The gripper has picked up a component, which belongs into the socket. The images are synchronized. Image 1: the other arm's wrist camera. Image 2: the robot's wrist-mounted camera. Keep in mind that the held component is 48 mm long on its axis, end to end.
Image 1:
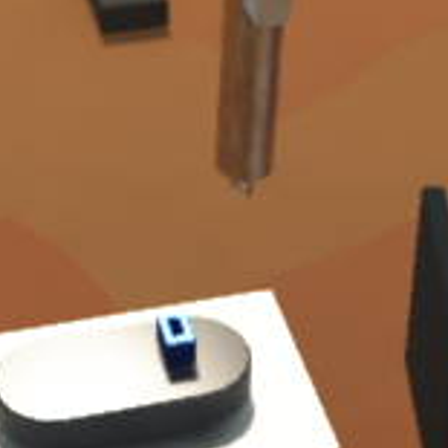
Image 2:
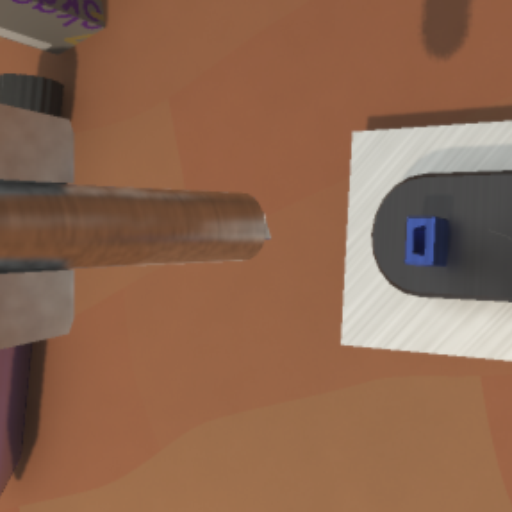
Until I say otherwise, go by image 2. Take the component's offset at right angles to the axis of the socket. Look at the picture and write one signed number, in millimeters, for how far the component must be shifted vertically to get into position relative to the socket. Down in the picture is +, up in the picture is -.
-2 mm
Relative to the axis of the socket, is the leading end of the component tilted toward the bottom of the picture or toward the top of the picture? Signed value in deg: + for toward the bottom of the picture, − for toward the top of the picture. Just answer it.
-6
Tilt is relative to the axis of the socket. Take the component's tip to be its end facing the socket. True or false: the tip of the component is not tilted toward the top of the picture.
False
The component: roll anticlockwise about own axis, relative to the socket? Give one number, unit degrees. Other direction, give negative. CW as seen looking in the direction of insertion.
+20
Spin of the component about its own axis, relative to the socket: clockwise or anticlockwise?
Anticlockwise
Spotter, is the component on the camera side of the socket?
No
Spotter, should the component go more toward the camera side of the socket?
Yes
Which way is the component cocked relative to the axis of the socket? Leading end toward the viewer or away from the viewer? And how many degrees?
Toward, 2 degrees
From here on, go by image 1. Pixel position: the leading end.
(242, 189)
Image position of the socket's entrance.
(176, 326)
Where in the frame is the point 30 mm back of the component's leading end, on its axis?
(252, 24)
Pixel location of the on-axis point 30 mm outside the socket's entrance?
(177, 190)
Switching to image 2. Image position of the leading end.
(263, 226)
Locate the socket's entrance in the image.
(418, 240)
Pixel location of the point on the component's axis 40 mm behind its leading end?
(21, 226)
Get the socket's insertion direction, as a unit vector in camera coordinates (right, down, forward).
[0.55, 0.10, 0.83]
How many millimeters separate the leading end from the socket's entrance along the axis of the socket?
28 mm
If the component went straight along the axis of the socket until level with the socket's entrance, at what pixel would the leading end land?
(362, 241)
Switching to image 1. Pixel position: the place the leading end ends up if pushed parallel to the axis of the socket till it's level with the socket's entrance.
(237, 314)
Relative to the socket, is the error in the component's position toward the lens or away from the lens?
Away from the lens
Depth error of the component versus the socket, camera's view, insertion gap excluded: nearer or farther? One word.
farther
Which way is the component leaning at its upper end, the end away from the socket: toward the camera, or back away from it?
Back away from it
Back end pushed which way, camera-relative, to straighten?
Toward the camera.
